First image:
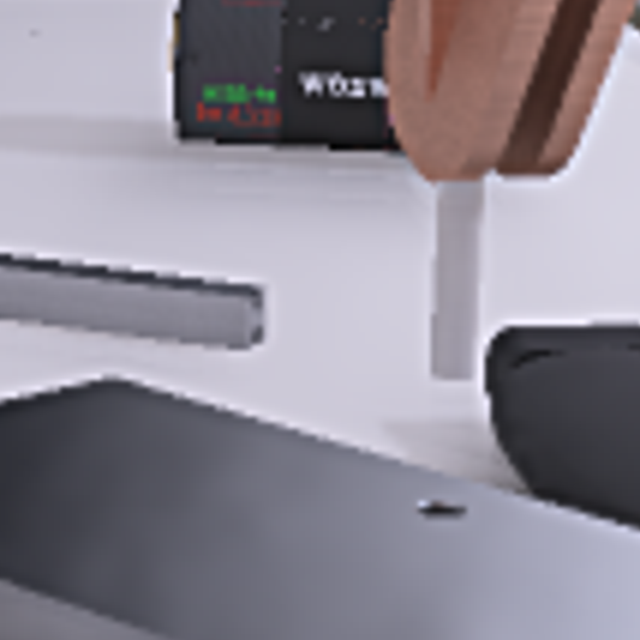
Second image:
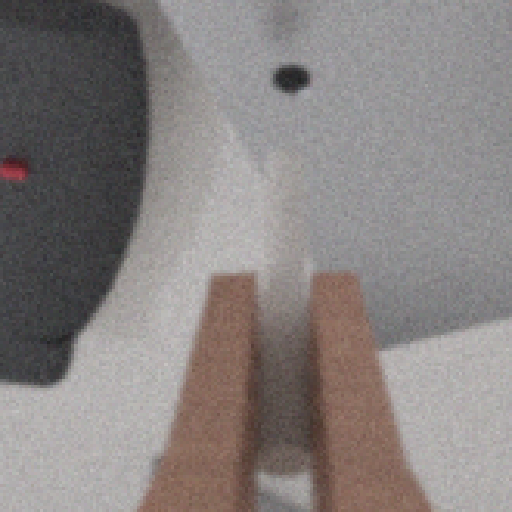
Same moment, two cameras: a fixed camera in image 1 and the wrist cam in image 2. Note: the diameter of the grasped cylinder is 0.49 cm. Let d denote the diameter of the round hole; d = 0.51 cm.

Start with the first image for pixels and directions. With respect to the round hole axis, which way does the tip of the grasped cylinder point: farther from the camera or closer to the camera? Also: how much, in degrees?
0 degrees
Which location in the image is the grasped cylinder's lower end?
(452, 374)
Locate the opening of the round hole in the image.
(440, 509)
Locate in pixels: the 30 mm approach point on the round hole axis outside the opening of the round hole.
(454, 235)
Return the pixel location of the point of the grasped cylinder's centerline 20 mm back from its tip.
(461, 191)
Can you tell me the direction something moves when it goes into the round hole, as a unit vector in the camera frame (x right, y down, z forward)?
[-0.04, 0.97, 0.26]
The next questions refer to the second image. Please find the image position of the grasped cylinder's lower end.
(283, 163)
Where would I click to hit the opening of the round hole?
(291, 81)
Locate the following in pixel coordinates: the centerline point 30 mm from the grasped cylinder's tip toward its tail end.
(284, 405)
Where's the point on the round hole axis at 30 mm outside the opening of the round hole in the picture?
(294, 262)
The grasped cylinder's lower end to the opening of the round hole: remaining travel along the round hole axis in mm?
14.5 mm
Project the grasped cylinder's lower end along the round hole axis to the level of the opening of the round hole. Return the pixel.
(283, 87)
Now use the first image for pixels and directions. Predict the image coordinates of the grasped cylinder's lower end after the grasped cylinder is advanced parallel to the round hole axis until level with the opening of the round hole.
(445, 505)
